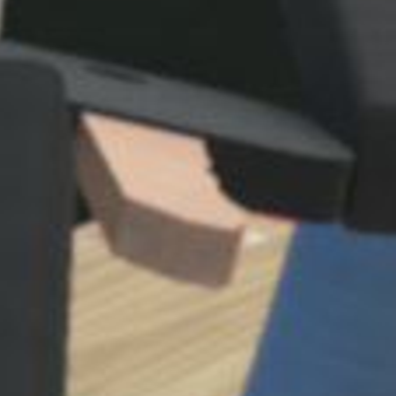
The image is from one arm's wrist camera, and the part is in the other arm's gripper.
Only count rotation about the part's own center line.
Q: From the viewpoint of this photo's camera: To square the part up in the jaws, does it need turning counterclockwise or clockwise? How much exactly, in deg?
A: counterclockwise, 8.0 degrees

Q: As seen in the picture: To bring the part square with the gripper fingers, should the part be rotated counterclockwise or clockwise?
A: counterclockwise

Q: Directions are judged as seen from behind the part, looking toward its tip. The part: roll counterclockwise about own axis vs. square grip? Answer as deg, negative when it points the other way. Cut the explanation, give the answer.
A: 8.0

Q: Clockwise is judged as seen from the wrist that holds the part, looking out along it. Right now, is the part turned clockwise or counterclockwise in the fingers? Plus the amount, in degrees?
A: counterclockwise, 8.0 degrees
